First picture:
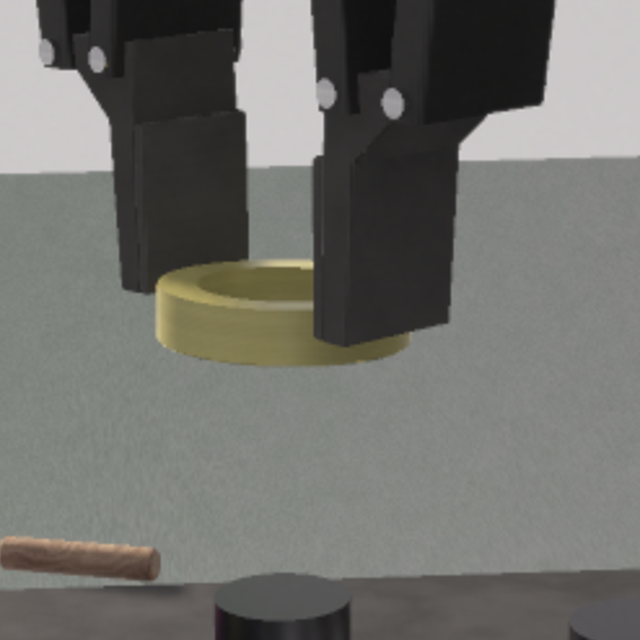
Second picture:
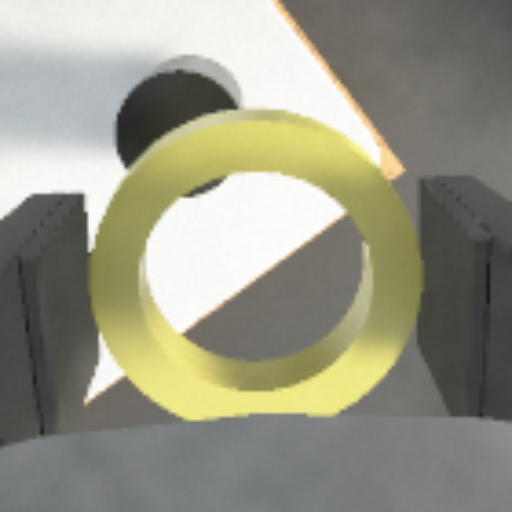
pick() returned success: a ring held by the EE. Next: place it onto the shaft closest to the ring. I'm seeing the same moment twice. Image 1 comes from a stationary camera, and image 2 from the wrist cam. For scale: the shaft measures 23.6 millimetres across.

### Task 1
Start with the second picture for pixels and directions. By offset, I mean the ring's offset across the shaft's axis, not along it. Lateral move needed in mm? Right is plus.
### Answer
-13 mm
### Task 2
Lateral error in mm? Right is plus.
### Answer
13 mm
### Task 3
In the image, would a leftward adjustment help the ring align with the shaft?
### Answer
Yes
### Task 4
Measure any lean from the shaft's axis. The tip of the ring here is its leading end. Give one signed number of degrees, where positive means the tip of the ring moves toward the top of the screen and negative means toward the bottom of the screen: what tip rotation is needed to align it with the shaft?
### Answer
-2.5
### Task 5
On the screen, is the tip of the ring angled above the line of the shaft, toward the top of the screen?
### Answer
Yes
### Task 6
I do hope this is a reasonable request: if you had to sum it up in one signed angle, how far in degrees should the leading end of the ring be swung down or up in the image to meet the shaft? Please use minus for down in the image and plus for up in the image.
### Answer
-2.5°
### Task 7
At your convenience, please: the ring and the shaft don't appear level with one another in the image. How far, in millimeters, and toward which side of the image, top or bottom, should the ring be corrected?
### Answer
Toward the top, 12 mm
